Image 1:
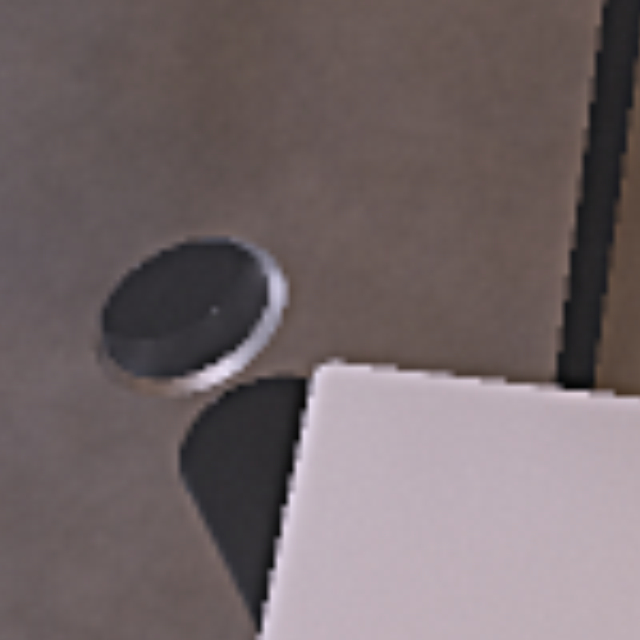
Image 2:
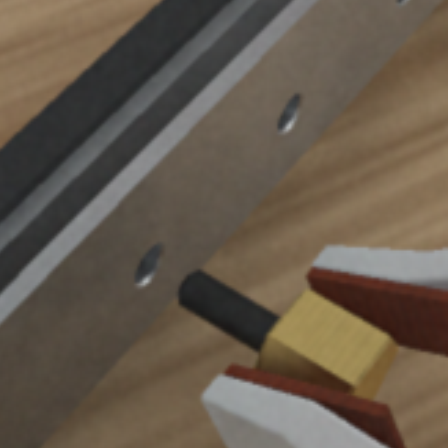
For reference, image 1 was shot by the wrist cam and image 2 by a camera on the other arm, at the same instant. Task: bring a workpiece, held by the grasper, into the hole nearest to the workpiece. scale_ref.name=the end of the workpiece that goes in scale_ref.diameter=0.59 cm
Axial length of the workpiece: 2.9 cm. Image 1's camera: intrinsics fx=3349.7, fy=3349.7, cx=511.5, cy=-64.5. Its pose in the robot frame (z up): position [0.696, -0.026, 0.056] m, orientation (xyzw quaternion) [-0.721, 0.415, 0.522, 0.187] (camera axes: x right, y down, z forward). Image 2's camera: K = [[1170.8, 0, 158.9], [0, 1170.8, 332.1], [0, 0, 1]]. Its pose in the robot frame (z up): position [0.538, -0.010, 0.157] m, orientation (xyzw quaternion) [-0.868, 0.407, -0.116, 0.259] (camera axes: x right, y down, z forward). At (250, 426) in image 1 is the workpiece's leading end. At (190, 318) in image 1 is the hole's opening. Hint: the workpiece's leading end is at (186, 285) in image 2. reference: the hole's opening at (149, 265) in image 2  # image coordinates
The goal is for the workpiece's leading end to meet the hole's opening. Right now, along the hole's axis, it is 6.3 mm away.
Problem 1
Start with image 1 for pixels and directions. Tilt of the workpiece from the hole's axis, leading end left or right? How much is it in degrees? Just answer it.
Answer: 0°
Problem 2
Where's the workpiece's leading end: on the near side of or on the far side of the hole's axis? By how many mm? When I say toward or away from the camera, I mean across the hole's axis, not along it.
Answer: 0.2 mm to the near side
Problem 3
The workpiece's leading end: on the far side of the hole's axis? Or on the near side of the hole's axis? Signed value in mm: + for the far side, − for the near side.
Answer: -0.2
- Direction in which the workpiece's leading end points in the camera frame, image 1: [-0.41, -0.54, 0.74]
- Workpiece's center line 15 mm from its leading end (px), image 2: (275, 338)
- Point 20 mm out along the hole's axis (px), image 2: (266, 335)
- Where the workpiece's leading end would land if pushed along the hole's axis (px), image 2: (150, 263)
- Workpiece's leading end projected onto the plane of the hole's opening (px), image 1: (189, 313)
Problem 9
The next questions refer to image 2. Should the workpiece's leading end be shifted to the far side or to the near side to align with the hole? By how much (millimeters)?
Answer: 0.1 mm to the near side
